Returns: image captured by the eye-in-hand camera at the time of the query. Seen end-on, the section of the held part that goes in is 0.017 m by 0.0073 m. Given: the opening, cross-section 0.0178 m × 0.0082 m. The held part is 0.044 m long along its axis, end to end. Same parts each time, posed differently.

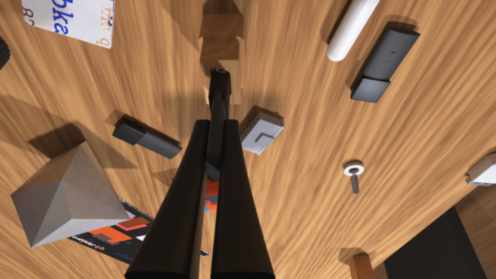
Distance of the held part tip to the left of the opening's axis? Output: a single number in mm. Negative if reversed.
0
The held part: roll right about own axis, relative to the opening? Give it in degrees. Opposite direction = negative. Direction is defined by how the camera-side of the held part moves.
0
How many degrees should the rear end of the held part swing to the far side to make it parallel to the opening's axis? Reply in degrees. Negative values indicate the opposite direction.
0

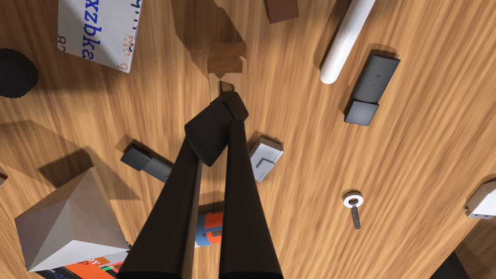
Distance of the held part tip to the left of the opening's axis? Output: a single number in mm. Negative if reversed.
-6
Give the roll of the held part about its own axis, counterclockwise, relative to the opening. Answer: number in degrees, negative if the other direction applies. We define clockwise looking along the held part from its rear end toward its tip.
30
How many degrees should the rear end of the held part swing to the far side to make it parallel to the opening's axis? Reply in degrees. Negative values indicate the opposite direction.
11

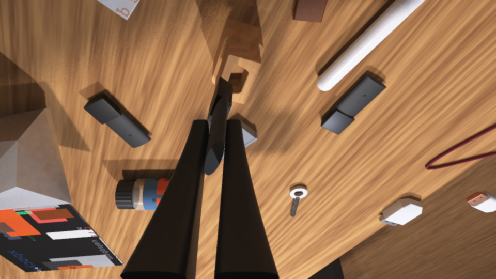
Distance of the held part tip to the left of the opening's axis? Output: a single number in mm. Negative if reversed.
7
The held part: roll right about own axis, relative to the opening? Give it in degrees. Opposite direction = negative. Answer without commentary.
1
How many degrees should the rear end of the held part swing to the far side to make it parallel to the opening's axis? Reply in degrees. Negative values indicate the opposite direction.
6

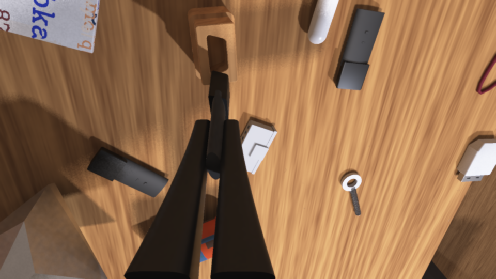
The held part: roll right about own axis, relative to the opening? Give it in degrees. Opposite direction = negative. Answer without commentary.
0
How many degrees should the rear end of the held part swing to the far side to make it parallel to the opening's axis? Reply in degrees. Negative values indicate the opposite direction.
-16

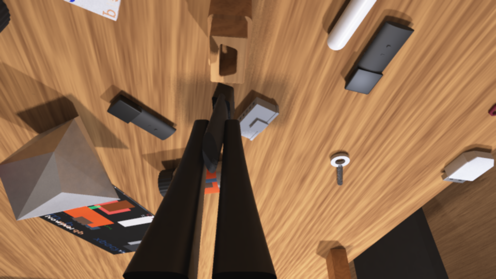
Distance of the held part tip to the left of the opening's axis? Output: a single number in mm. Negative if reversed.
-1
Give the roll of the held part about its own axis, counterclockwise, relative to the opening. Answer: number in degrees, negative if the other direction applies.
6
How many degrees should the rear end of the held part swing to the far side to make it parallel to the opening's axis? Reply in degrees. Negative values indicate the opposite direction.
18

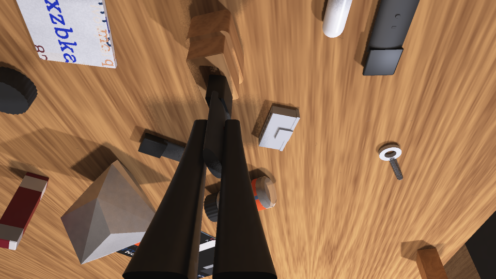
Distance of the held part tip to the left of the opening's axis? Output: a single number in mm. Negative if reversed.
-4
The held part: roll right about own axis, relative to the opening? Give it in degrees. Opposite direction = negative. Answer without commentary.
1
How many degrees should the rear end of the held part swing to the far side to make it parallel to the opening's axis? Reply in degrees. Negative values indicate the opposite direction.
3

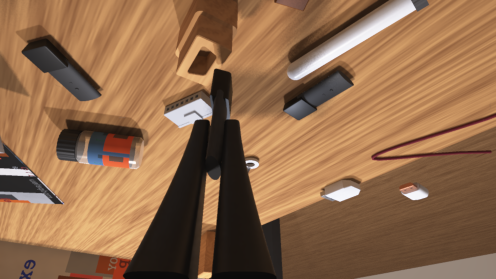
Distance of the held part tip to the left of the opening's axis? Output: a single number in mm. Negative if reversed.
-10
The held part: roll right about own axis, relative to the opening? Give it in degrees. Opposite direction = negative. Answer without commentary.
-31
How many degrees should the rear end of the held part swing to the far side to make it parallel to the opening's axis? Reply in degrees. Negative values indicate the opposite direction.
2

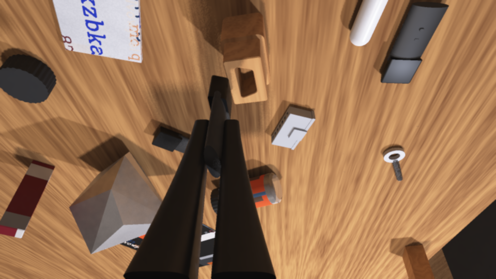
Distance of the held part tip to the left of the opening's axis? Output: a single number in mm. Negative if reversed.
11
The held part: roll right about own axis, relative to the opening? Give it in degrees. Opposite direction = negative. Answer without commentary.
3
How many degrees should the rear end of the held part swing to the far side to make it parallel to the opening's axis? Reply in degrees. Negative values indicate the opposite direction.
7
